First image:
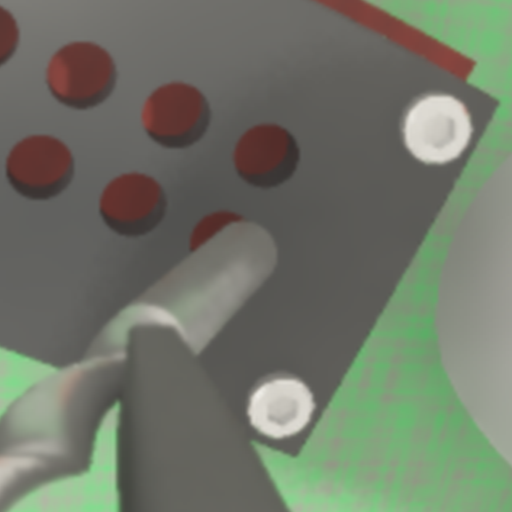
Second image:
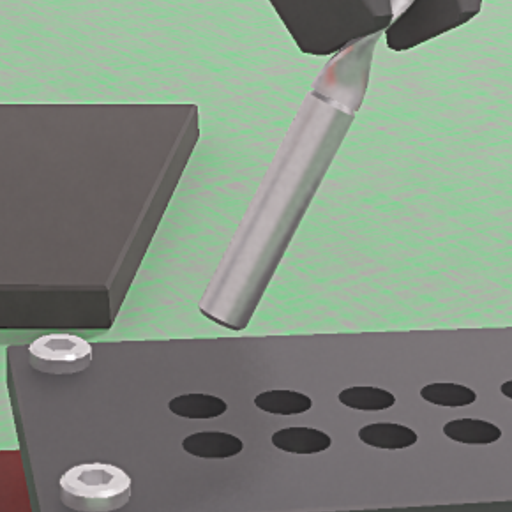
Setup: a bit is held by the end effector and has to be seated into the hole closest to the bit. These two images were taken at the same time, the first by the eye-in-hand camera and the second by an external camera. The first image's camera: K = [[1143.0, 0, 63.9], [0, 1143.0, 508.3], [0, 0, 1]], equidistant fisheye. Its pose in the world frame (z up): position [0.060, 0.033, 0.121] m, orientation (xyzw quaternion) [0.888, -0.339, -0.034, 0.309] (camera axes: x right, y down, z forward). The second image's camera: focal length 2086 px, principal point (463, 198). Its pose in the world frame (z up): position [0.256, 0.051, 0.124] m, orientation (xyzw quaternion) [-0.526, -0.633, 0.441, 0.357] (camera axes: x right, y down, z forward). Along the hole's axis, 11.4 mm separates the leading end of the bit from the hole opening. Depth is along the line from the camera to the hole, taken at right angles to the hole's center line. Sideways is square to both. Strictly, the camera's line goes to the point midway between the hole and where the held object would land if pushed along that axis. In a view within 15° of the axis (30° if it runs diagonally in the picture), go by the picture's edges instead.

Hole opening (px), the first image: (222, 242)
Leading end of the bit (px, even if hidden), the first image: (246, 251)
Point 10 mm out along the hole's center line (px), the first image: (242, 279)
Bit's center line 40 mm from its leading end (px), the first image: (65, 423)
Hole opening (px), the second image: (197, 406)
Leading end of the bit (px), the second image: (219, 320)
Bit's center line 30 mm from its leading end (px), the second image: (347, 72)
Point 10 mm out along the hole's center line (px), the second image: (201, 322)
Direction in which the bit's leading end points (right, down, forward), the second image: [-0.46, 0.88, 0.06]
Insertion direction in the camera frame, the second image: [-0.08, 0.94, 0.33]
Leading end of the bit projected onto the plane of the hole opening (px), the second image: (214, 416)
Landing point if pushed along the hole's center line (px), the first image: (222, 211)
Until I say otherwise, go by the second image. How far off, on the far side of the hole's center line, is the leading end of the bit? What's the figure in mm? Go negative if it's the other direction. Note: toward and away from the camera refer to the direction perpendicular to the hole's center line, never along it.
-3
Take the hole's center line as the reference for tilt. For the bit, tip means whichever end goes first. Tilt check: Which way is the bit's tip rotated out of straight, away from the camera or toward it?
The tip is rotated 12.3° toward the camera.
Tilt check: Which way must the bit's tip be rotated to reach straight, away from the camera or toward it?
The tip must be rotated 12.3° away from the camera.
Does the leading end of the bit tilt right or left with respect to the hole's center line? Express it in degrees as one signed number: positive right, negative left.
-24.2
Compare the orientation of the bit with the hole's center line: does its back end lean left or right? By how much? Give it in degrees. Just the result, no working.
Right, 24.2 degrees
